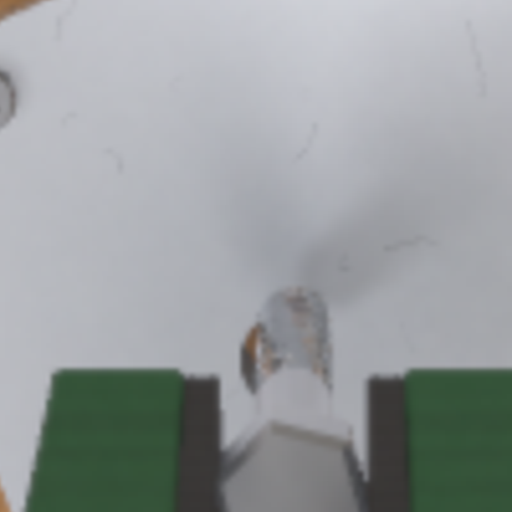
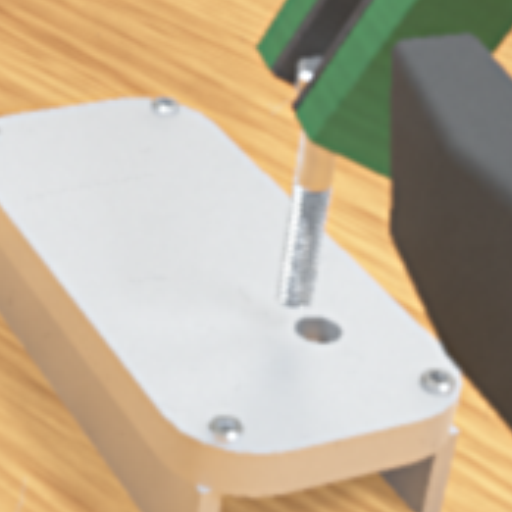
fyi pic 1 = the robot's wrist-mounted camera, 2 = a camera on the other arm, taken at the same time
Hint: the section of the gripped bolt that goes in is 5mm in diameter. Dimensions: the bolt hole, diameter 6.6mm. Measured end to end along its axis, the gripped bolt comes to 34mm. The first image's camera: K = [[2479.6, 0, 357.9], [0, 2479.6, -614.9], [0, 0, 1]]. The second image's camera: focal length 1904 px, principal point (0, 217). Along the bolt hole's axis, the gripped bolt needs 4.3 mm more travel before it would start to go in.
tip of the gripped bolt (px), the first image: (293, 321)
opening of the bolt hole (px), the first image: (286, 361)
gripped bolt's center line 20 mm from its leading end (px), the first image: (292, 419)
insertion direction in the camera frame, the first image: [0.01, 0.10, 1.00]
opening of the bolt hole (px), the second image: (318, 329)
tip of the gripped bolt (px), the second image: (293, 301)
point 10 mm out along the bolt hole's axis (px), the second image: (328, 266)
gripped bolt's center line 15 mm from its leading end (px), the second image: (310, 202)
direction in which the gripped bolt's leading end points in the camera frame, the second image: [-0.06, 0.87, 0.49]
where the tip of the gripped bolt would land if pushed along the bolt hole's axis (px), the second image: (289, 327)
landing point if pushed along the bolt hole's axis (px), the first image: (295, 304)
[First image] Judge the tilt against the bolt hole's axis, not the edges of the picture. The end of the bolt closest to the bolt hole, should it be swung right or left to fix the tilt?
It should be swung right.
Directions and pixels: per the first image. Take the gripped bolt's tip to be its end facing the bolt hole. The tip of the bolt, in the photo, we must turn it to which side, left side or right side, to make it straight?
right
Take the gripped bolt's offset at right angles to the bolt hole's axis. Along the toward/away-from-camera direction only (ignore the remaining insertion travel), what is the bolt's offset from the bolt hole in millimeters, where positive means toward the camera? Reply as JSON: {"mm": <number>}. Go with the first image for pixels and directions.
{"mm": 3.8}
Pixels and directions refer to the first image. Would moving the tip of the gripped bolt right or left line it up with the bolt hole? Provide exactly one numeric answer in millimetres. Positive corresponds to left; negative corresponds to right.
0.1
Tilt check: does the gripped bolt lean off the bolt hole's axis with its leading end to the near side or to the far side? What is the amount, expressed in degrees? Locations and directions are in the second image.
2° to the near side
